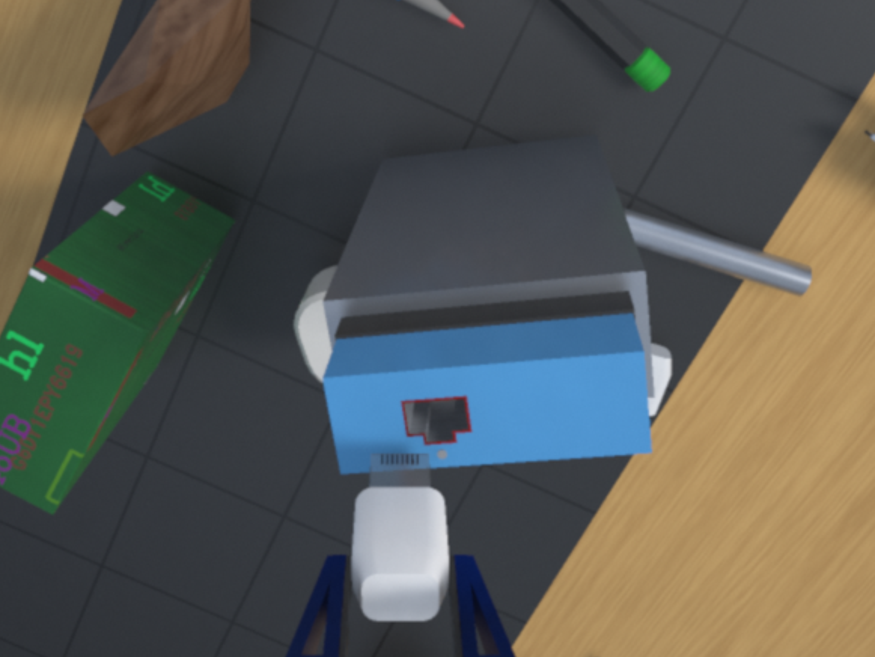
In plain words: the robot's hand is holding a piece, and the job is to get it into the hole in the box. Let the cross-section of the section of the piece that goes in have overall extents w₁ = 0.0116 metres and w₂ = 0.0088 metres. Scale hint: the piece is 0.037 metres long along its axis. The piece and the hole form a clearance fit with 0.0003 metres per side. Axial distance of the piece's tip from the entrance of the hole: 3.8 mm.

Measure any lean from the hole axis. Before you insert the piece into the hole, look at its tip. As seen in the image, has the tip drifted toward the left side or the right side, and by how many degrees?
The left side, 6 degrees

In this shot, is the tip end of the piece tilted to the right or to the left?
It's tilted to the left.

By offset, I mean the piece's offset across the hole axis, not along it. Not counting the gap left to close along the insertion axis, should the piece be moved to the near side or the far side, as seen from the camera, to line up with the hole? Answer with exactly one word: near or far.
near

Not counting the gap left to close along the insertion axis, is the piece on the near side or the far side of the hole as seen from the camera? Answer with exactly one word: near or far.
far

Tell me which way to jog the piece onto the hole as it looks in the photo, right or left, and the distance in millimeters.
Right, 5.7 millimeters

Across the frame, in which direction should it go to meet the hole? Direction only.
right

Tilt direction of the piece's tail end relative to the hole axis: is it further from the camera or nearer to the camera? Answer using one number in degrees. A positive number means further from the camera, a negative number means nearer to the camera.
-1

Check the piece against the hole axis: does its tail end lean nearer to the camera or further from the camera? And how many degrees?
Nearer, 1°

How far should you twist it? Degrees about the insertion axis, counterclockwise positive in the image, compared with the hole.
+8

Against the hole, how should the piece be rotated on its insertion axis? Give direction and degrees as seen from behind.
Anticlockwise 8°

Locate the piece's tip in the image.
(399,467)

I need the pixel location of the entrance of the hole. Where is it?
(436,416)

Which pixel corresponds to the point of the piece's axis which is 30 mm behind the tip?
(400,567)

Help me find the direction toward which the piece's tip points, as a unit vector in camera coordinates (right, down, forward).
[0.00, -0.31, 0.95]

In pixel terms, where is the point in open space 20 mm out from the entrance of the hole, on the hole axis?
(429,474)

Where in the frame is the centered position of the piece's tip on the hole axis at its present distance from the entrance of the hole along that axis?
(435,426)

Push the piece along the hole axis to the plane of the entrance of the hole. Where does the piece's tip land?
(401,456)
